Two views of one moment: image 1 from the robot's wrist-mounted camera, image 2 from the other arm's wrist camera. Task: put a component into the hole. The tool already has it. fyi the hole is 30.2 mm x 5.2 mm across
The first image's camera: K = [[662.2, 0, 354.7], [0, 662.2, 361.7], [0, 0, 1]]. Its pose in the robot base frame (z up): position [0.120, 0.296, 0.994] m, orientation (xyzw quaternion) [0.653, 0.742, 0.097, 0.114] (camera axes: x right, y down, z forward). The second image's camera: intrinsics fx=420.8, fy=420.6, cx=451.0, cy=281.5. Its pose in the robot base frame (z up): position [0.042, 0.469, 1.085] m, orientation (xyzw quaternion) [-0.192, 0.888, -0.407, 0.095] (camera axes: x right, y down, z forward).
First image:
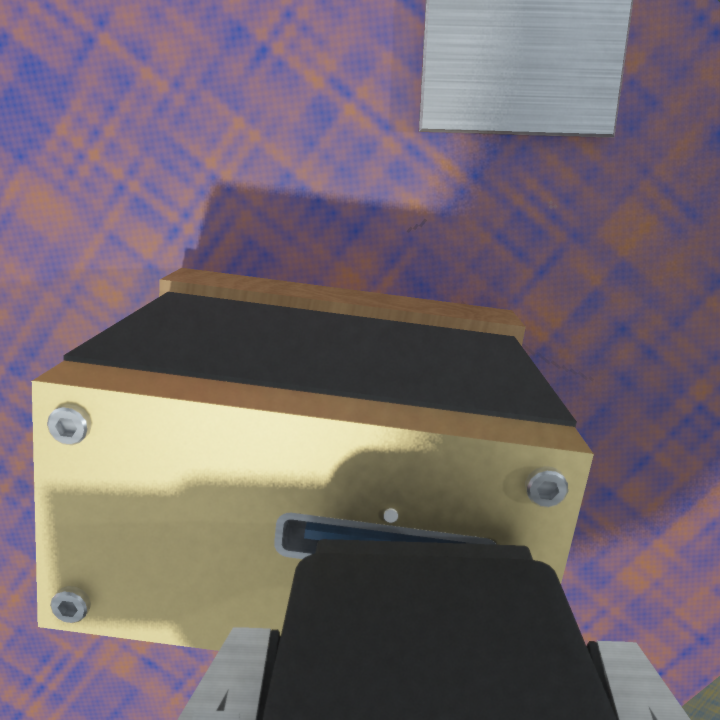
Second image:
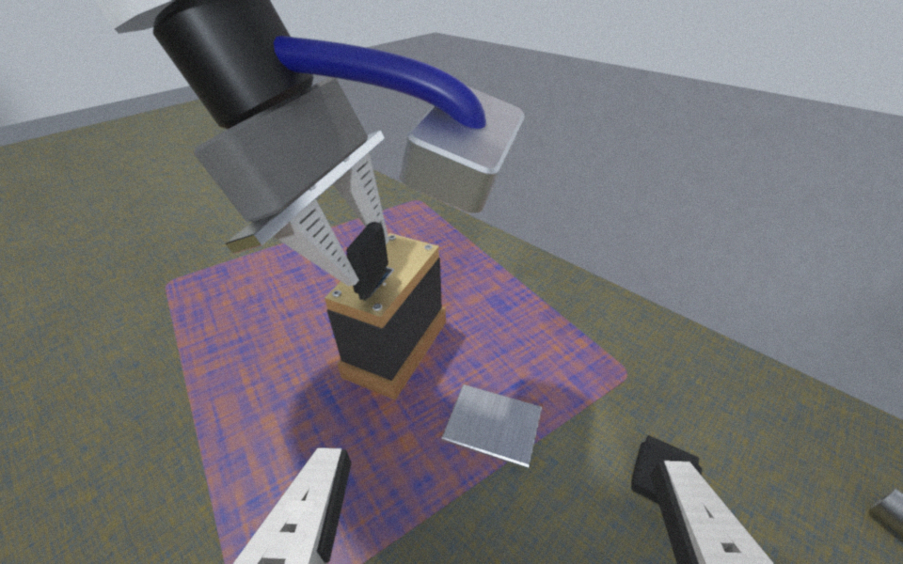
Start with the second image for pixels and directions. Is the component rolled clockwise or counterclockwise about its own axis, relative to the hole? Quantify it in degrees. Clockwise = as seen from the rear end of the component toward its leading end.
6 degrees counterclockwise
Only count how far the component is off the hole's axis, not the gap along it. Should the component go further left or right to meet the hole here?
right
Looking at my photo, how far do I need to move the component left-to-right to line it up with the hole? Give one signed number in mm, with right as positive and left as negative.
+3 mm
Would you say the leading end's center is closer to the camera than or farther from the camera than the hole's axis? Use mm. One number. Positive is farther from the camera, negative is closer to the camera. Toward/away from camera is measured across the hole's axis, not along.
-4
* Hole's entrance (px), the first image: (385, 547)
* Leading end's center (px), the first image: (422, 556)
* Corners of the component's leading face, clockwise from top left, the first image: (317, 537), (529, 544), (526, 575), (317, 568)
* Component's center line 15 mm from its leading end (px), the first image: (428, 628)
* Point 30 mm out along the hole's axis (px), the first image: (385, 712)
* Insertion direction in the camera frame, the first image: [0.04, -0.29, 0.96]
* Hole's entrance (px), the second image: (377, 282)
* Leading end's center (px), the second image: (373, 284)
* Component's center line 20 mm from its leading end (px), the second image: (368, 259)
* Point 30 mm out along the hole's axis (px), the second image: (371, 244)
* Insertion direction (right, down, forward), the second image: [0.01, 0.76, 0.65]
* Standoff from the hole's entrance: 2 mm
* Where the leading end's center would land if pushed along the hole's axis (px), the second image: (373, 287)
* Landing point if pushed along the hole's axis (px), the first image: (421, 548)
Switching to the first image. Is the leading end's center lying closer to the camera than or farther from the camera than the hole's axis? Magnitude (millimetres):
0 mm
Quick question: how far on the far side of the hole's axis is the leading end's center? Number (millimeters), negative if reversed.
0
